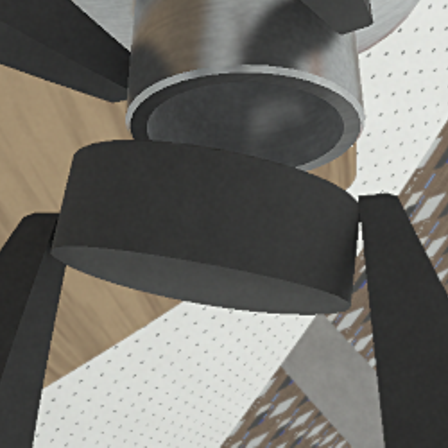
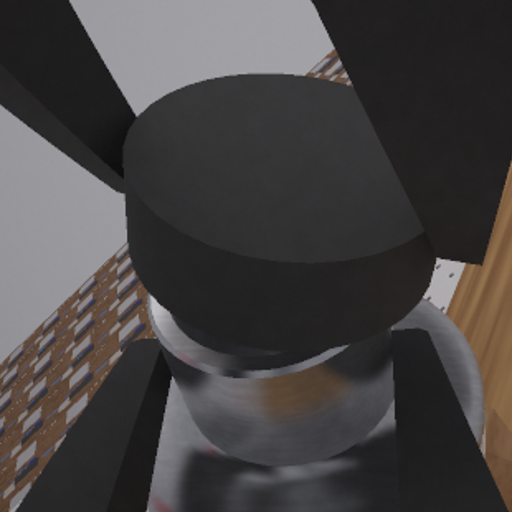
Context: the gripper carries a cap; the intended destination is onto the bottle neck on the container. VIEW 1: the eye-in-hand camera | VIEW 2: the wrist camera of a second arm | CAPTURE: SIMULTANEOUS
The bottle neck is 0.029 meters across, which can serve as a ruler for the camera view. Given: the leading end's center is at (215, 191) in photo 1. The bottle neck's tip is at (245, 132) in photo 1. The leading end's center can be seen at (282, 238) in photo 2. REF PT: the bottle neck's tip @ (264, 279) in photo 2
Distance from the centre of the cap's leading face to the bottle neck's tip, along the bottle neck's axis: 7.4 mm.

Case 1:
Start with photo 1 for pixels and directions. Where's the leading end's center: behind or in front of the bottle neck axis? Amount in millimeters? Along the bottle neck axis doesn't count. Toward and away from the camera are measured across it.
0.7 mm behind
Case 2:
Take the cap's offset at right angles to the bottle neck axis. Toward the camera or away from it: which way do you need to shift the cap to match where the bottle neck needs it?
Toward
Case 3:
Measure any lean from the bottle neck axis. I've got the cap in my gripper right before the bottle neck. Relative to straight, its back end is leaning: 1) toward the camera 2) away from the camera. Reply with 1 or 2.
2
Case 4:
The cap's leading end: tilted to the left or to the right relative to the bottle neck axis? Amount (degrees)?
10° right
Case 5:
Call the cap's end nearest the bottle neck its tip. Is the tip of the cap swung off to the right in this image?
Yes.
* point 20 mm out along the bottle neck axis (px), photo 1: (250, 291)
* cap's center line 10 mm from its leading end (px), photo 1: (201, 273)
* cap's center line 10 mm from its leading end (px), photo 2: (289, 164)
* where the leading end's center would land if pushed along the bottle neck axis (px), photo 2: (292, 285)
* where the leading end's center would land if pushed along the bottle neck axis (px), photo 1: (215, 135)
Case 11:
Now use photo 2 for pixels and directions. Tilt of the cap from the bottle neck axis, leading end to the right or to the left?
left
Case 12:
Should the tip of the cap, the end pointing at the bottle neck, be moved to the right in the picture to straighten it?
Yes
